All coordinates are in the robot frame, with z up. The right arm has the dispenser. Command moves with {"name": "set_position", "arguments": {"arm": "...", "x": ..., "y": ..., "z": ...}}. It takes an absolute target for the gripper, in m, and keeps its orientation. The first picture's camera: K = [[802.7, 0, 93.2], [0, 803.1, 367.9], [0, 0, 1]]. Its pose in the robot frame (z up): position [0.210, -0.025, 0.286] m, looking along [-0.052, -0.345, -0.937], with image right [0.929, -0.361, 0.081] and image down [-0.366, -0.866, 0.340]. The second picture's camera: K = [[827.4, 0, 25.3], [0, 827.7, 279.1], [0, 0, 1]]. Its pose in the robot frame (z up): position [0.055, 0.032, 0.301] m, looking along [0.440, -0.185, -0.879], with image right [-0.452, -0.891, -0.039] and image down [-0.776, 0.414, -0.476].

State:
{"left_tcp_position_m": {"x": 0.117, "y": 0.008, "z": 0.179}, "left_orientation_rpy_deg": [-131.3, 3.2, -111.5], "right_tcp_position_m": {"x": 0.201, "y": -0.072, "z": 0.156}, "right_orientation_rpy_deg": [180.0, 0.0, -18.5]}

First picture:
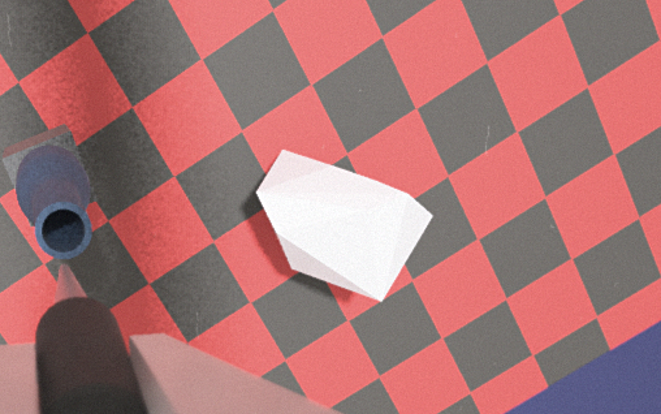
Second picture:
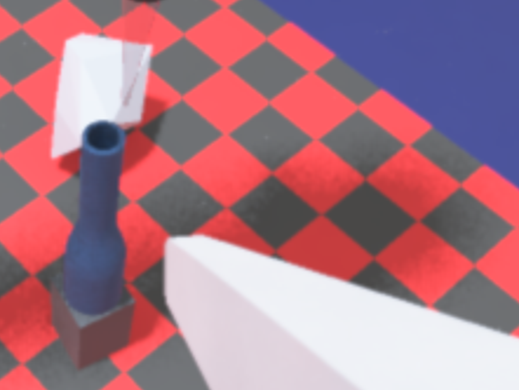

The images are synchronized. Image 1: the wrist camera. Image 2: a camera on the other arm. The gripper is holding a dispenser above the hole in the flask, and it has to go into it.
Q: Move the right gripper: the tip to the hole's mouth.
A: {"name": "set_position", "arguments": {"arm": "right", "x": 0.204, "y": -0.067, "z": 0.139}}
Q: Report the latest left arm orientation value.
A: [-131.3, 3.2, -111.5]
